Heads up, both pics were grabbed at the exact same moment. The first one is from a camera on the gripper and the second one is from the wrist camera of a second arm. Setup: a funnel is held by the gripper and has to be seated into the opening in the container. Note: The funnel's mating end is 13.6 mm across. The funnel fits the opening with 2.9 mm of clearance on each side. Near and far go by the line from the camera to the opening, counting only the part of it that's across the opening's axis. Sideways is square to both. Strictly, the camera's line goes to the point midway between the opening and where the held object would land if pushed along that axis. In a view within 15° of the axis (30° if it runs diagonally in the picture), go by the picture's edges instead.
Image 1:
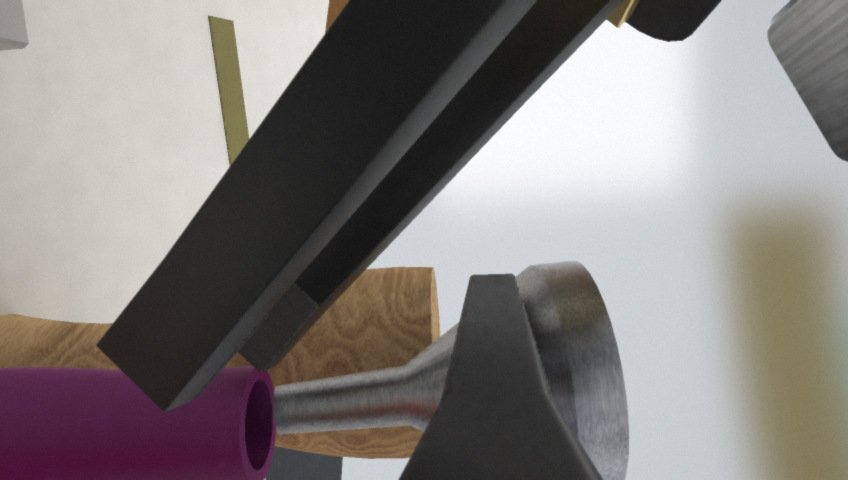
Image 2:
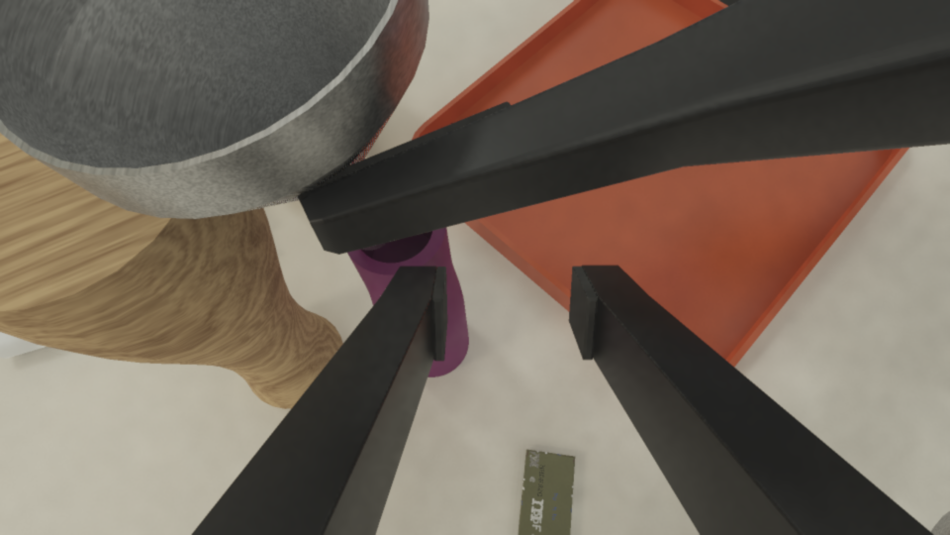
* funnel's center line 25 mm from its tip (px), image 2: [333, 176]
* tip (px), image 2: [371, 229]
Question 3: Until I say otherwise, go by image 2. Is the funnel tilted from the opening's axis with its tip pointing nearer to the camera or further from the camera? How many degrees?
1° further
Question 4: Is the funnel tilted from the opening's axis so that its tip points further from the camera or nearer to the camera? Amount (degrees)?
1° further
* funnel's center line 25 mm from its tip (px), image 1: [386, 397]
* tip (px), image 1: [278, 409]
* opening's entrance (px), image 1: [259, 424]
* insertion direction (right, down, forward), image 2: [0.03, 0.41, 0.91]
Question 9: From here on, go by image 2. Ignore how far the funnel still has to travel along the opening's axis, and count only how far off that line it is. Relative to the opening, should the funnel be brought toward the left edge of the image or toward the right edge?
It should be brought toward the right edge.
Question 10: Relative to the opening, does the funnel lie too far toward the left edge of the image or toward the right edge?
It lies too far toward the left edge.
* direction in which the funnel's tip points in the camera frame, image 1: [-0.99, 0.10, -0.04]
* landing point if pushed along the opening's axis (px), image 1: [265, 410]
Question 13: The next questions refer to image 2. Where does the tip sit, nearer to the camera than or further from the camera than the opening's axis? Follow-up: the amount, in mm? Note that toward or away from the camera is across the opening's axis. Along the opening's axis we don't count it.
0 mm
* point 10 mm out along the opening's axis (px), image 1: [303, 422]
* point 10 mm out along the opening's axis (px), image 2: [386, 206]
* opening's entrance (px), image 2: [393, 227]
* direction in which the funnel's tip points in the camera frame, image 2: [0.13, 0.35, 0.93]
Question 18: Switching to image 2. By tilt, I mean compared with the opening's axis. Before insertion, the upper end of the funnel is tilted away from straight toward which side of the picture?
Left
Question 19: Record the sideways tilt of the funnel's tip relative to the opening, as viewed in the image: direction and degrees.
Right, 6°
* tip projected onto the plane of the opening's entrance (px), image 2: [374, 234]
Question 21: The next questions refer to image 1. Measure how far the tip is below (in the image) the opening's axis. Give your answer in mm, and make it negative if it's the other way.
-3
